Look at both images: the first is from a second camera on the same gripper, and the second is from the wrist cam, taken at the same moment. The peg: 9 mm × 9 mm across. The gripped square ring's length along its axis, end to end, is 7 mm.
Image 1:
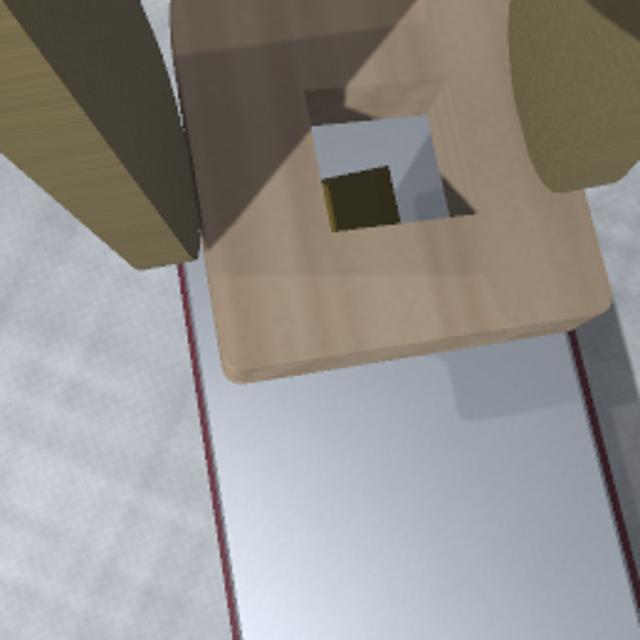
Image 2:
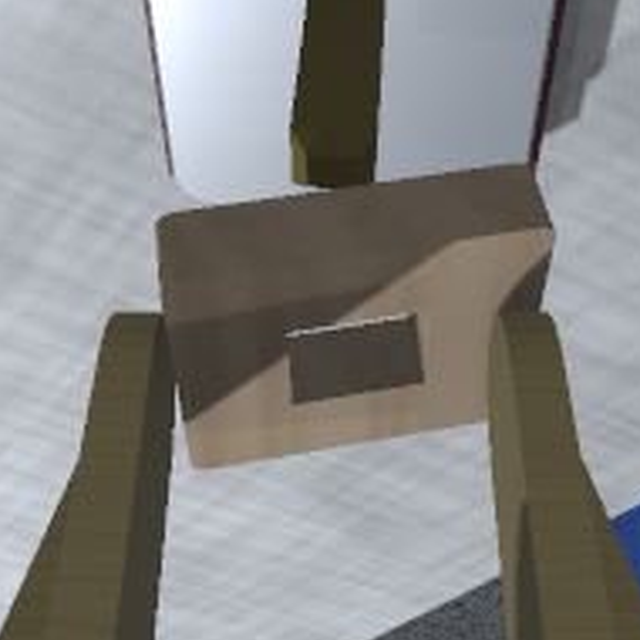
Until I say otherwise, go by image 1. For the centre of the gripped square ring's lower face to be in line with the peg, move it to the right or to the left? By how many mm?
Left, 2 mm

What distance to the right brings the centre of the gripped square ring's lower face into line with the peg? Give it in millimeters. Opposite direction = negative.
-2

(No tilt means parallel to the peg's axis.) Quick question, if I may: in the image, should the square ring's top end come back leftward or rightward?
It should come back 14° leftward.

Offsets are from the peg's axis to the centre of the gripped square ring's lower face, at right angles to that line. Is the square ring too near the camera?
Yes
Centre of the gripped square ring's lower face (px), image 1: x=375, y=184
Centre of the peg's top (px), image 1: x=355, y=204
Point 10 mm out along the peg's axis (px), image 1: x=348, y=169
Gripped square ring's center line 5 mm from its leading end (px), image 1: x=385, y=163
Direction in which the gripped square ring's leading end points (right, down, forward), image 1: [-0.17, 0.25, 0.95]
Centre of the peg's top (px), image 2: x=331, y=173
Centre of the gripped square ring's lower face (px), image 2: x=345, y=291
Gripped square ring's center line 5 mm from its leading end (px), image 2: x=355, y=336
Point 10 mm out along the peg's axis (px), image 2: x=324, y=253
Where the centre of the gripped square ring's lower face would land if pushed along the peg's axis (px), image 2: x=353, y=192
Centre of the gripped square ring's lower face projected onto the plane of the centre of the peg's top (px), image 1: x=381, y=225

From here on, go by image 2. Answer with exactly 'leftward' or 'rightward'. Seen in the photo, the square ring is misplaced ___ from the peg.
rightward

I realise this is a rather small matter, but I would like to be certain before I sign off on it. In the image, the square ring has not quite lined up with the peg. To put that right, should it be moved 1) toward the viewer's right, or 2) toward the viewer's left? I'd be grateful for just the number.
2
